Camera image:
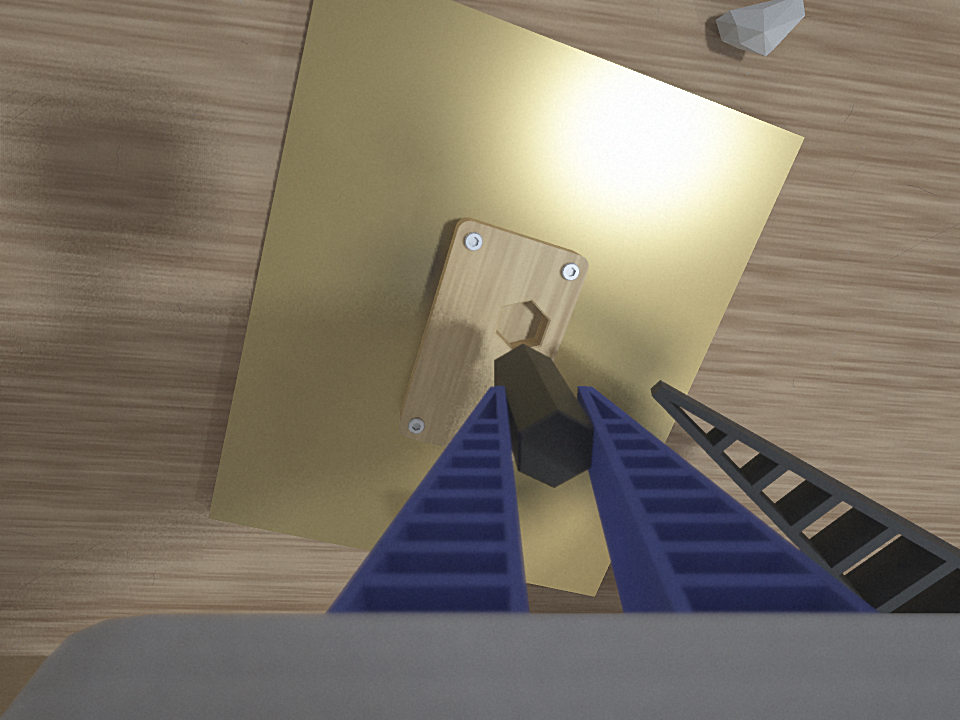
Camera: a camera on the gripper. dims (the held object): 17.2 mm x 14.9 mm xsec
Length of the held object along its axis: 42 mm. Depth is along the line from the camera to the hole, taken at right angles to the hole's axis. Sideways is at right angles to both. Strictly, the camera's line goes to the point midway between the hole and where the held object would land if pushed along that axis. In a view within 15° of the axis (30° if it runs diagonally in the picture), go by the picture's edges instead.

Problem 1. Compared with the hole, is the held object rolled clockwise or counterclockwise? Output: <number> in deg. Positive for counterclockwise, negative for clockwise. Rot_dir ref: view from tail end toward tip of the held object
18.0

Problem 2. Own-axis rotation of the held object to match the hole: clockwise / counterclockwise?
clockwise

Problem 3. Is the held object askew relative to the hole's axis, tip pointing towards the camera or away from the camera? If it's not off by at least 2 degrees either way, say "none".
none

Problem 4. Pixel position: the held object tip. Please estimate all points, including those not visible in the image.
[521, 373]

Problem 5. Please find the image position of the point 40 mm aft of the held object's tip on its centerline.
[554, 445]

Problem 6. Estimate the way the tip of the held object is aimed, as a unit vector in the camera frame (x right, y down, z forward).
[-0.09, -0.33, 0.94]

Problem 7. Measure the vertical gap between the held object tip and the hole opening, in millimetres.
35 mm

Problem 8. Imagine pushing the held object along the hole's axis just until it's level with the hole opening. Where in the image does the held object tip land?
[504, 335]

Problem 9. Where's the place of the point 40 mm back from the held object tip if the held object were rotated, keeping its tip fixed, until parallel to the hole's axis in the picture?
[554, 445]
